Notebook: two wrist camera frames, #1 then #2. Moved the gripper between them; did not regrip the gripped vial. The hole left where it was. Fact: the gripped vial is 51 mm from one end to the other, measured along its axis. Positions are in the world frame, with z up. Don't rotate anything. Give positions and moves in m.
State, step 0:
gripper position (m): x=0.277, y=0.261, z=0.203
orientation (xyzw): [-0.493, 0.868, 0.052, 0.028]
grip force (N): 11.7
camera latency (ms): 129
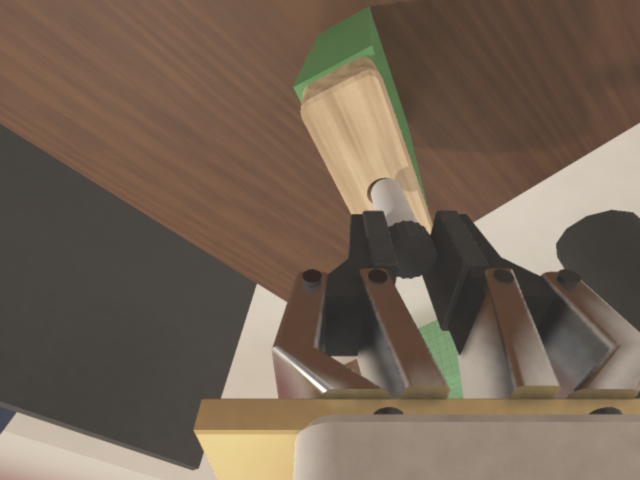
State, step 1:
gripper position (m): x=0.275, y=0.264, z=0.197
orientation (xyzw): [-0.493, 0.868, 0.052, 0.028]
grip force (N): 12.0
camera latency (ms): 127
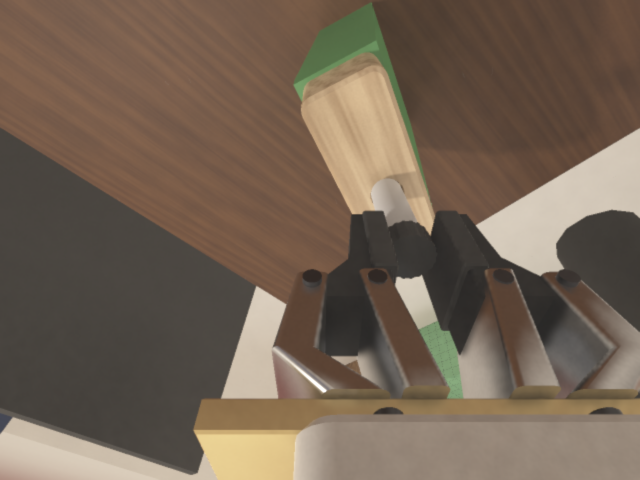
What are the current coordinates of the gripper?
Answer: x=0.275, y=0.264, z=0.197
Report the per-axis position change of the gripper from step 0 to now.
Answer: x=-0.002, y=0.003, z=-0.006
